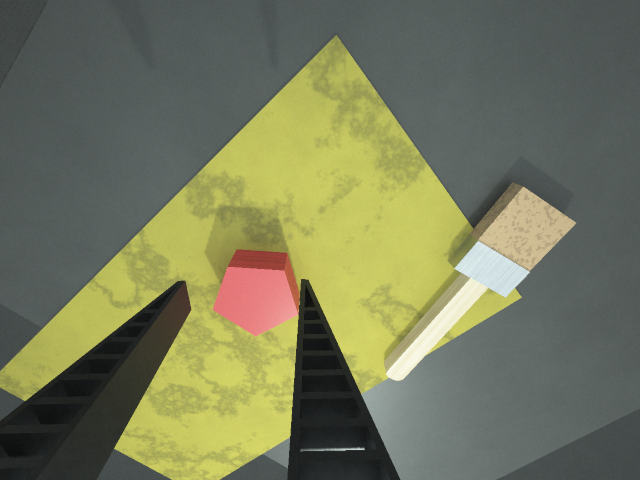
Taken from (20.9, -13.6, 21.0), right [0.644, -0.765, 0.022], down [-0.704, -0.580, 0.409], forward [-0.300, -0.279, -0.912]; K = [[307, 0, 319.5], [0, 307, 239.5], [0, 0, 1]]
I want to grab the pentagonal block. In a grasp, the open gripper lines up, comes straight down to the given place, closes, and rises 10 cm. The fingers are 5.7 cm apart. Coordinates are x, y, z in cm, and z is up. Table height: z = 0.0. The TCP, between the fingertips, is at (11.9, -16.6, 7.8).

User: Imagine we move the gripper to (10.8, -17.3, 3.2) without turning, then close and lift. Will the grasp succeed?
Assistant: No
